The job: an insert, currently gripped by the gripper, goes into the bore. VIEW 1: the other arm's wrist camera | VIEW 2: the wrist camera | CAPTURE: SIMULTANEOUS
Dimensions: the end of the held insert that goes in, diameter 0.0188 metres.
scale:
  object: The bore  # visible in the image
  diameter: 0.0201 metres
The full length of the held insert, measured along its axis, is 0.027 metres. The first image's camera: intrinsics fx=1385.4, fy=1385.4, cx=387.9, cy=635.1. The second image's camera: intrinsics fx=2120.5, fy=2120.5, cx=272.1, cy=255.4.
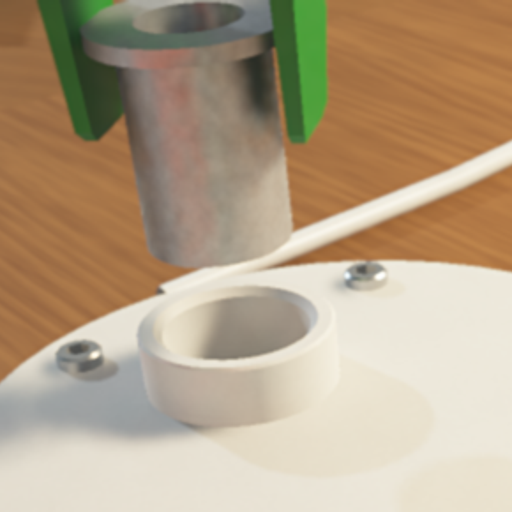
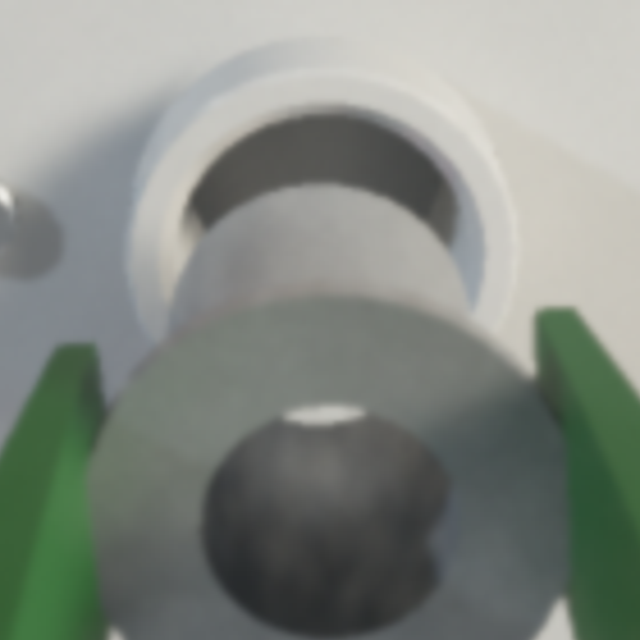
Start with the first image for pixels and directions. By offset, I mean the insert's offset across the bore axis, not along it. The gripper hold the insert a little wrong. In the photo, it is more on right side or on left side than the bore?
Left side
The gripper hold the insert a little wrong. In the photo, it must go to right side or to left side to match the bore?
Right side
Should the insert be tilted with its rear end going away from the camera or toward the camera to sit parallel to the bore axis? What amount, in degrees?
0°
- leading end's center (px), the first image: (220, 237)
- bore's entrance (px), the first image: (235, 321)
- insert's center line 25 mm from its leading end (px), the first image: (191, 34)
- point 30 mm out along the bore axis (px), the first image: (206, 92)
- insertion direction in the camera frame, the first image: [0.05, 0.78, 0.63]
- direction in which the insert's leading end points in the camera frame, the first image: [0.06, 0.78, 0.62]
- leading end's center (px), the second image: (318, 326)
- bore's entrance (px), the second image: (322, 260)
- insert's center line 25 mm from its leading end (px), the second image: (328, 509)
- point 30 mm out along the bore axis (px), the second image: (340, 450)
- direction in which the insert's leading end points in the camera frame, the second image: [0.00, -0.35, 0.94]
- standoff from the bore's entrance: 11.8 mm
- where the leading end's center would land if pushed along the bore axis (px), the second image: (313, 261)
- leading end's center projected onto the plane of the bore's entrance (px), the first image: (231, 321)
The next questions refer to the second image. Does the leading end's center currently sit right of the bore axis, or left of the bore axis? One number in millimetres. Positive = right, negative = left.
-0.6
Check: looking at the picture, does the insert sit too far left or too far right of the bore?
Too far left
